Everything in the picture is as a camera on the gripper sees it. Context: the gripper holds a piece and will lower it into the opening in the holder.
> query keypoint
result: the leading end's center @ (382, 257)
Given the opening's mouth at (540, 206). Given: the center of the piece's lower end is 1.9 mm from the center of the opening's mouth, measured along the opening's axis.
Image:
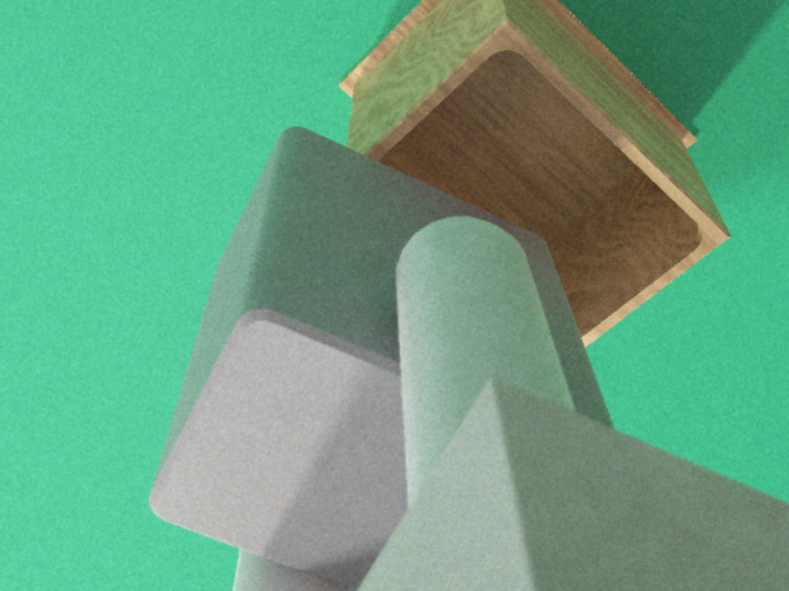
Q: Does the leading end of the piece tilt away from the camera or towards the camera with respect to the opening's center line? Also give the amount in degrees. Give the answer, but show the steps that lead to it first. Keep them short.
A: If it were straight, the piece would be seen about 32° from end-on
It's seen about 26° from end-on
Its back end leans 32 - 26 = 6° towards the camera, so its leading end points away from the camera
Final answer: 6 degrees away

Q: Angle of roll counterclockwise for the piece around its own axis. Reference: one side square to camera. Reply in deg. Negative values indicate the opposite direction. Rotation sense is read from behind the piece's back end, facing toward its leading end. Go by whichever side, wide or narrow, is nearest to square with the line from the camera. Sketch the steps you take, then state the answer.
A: Across its leading end, its midline runs from (253, 200) to (504, 311)
Square to the camera, that would run from (242, 261) to (522, 253)
So it's rolled about 28° clockwise
Final answer: -28

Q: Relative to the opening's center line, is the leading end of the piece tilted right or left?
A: left

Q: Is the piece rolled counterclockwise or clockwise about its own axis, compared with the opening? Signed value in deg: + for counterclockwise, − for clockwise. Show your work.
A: Across its leading end, its midline runs from (253, 200) to (504, 311)
Matched to the opening, that would run from (276, 168) to (480, 340)
So it's rolled about 17° counterclockwise
Final answer: 17

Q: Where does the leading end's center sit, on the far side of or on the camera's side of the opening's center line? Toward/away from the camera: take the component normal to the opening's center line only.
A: far side

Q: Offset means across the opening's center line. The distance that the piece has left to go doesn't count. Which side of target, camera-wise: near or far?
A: Far.

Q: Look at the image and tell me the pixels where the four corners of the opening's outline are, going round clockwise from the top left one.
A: (363, 174), (506, 40), (711, 237), (568, 347)

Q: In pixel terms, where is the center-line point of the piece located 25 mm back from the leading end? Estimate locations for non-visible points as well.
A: (385, 338)

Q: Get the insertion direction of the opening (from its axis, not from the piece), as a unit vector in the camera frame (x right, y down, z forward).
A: [0.01, -0.49, 0.87]

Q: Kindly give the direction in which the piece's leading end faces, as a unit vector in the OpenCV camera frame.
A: [-0.03, -0.40, 0.92]

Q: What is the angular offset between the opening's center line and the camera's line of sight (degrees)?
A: 30

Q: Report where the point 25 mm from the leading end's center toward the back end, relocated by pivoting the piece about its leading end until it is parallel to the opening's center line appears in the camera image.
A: (378, 354)

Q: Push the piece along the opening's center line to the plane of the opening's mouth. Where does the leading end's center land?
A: (383, 251)

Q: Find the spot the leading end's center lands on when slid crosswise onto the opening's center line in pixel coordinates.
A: (541, 212)

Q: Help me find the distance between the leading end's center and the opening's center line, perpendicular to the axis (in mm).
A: 25.7
